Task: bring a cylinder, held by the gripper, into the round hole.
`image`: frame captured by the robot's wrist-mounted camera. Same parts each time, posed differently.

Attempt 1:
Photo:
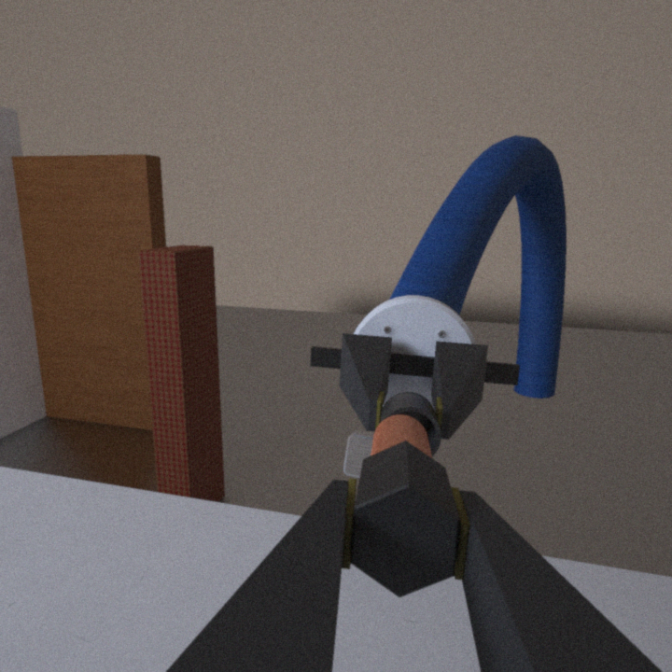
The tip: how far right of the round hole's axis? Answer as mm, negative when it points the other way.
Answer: -4

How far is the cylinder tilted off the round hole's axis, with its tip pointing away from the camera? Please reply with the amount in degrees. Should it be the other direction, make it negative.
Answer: +4
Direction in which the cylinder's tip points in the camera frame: [0.11, -0.09, 0.99]

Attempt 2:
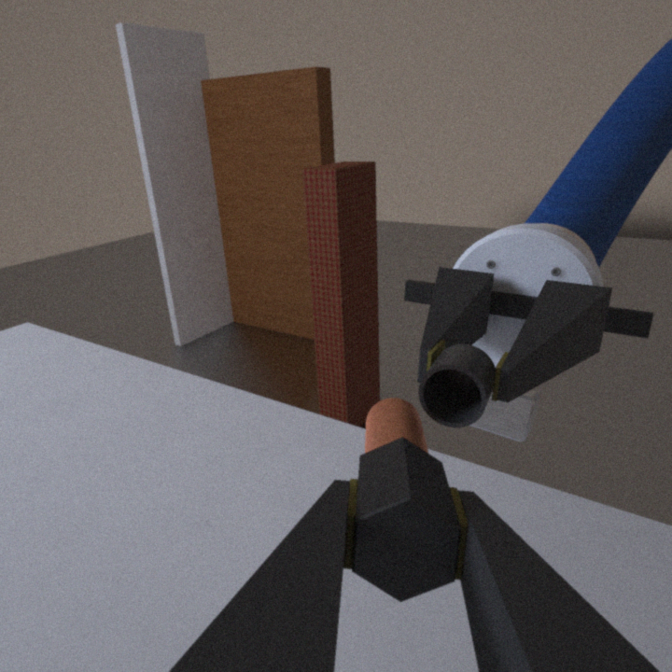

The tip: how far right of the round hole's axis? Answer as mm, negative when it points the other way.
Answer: -19

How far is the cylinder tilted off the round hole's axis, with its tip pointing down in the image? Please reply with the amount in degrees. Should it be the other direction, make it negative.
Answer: +6
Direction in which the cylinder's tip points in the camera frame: [0.07, -0.21, 0.98]

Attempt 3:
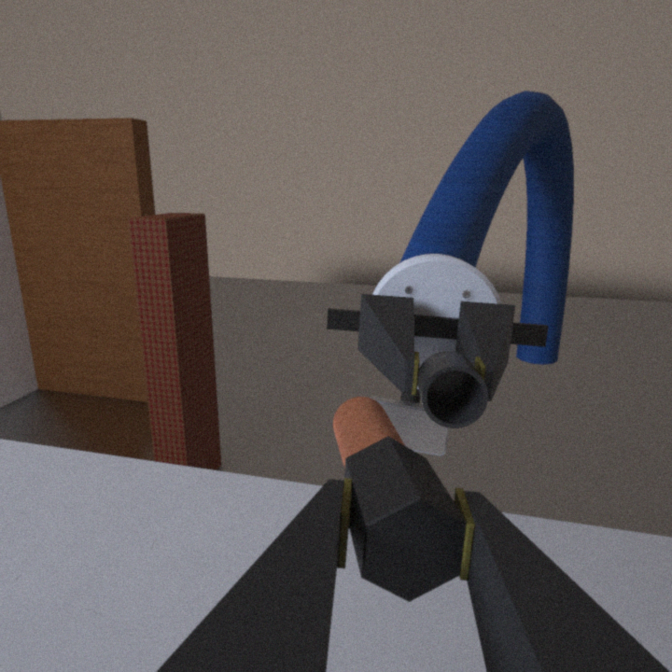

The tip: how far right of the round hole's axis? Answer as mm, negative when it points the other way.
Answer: -35

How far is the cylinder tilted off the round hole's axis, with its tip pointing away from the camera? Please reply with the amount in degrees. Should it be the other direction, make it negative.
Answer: -3
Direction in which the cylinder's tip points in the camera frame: [-0.12, -0.22, 0.97]

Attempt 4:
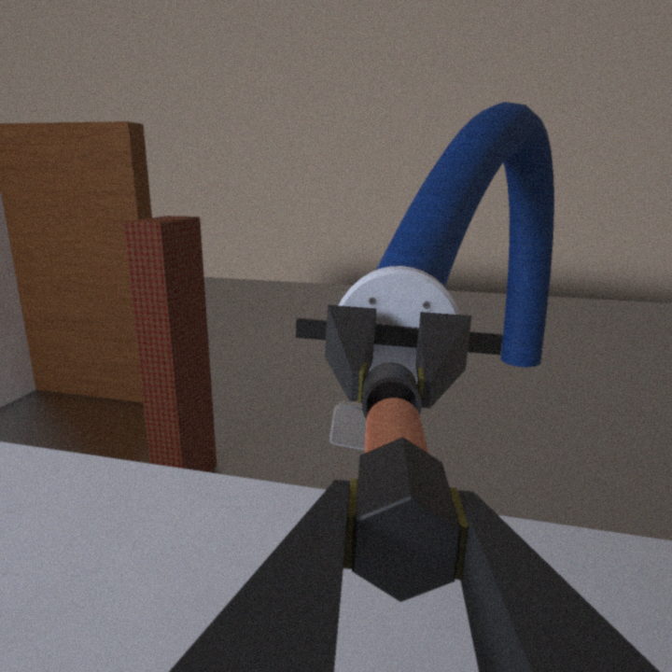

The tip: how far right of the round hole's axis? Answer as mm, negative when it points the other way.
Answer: 0

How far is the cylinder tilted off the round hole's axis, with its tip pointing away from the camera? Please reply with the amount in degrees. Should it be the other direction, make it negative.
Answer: 0
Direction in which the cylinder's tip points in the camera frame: [0.07, -0.21, 0.98]

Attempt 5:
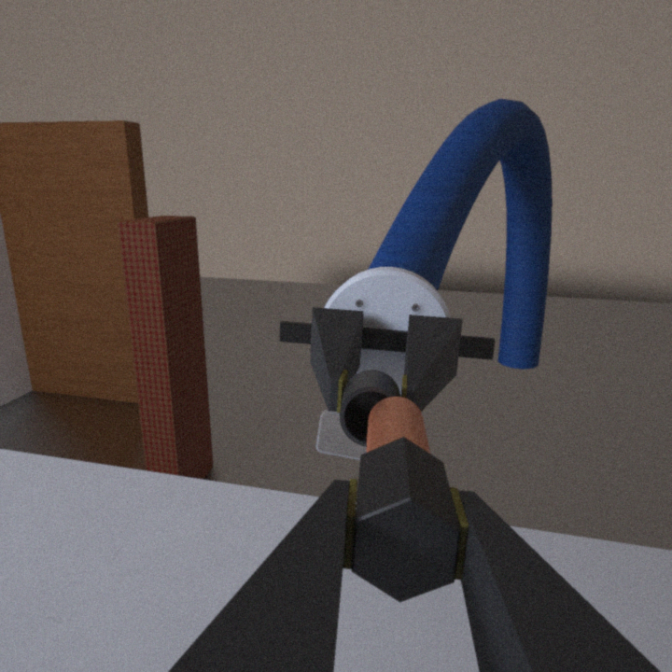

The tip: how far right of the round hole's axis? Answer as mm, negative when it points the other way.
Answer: +9

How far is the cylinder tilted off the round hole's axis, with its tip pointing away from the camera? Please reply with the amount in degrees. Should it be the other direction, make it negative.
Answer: -1
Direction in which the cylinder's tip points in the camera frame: [0.09, -0.22, 0.97]

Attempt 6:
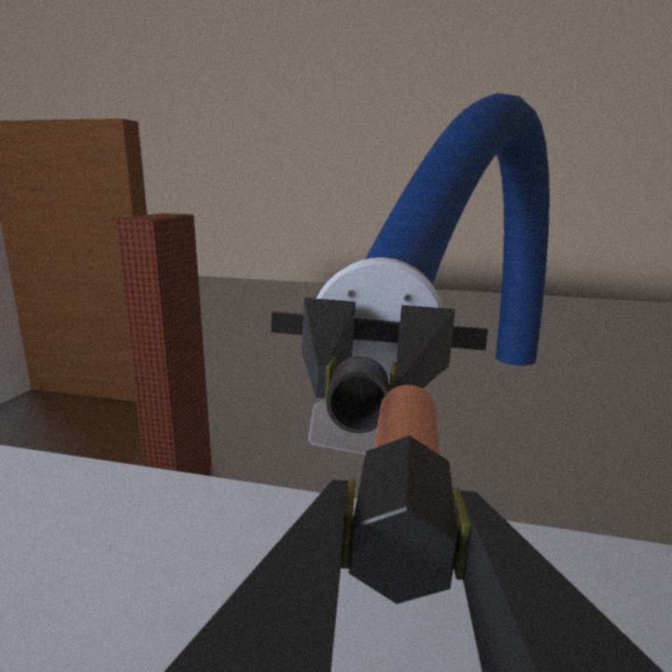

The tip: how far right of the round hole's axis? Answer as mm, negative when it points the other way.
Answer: +18

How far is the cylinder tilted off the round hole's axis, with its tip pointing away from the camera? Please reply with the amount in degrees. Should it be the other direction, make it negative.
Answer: -5
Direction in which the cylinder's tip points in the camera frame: [0.15, -0.30, 0.94]

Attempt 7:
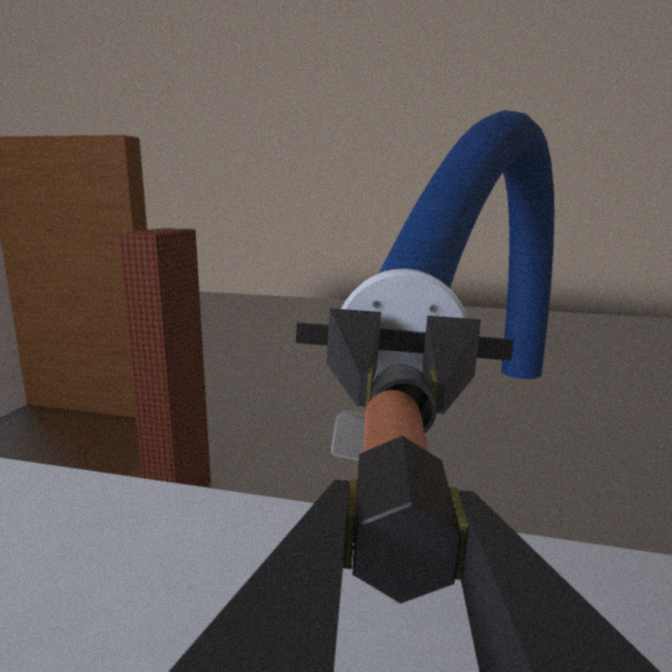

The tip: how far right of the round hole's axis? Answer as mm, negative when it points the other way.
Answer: -4

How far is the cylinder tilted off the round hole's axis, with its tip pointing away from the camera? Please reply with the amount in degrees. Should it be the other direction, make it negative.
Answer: -5
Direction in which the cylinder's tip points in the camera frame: [0.07, -0.26, 0.96]

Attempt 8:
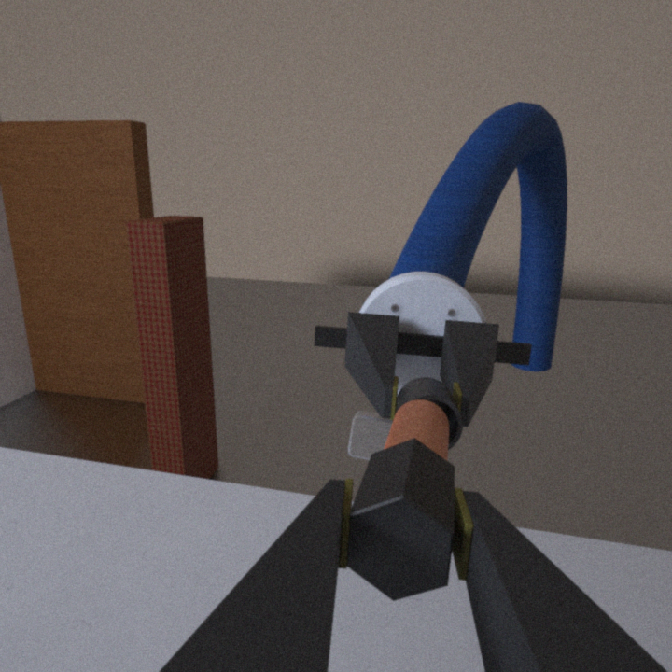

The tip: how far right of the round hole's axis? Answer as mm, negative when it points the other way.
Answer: -3

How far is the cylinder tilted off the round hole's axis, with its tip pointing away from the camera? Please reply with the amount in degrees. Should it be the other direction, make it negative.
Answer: +3
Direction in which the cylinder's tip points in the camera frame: [0.22, -0.20, 0.95]
